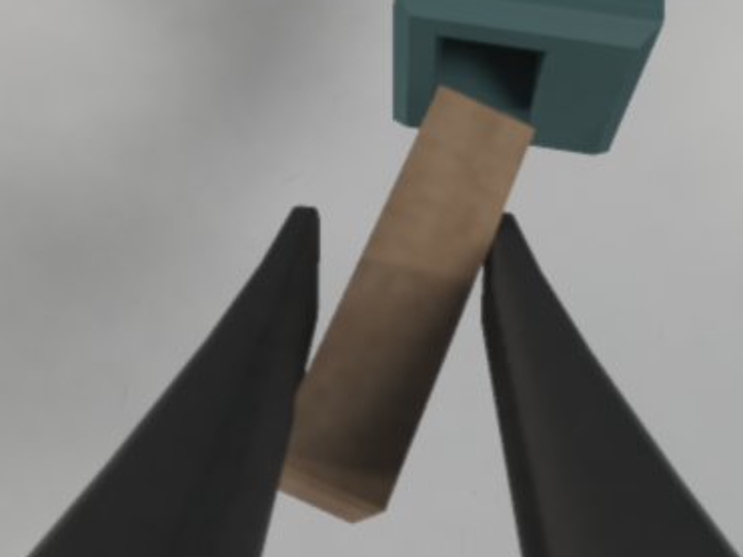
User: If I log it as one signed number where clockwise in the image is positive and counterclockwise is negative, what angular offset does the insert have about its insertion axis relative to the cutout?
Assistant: 10.9°
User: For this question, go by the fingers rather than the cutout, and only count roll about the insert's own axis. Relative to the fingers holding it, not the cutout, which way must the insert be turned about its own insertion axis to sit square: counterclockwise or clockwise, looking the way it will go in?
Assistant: Counterclockwise
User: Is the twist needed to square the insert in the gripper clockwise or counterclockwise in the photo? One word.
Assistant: counterclockwise
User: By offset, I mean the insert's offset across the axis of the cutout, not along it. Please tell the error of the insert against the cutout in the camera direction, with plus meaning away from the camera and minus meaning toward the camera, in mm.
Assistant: +2.2 mm
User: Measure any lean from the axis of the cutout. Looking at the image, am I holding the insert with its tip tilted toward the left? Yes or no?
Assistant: No
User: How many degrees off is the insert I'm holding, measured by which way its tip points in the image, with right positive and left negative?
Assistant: 12.6°
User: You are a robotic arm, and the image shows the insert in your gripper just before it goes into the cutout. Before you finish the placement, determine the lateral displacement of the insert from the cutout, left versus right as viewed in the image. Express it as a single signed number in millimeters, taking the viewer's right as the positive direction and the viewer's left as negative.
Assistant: -0.8 mm
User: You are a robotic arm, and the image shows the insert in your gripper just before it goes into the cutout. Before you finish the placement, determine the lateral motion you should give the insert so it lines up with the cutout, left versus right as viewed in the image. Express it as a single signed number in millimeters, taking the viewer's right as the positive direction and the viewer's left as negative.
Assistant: +0.8 mm
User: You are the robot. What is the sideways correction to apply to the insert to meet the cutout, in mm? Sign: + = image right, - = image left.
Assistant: +0.8 mm
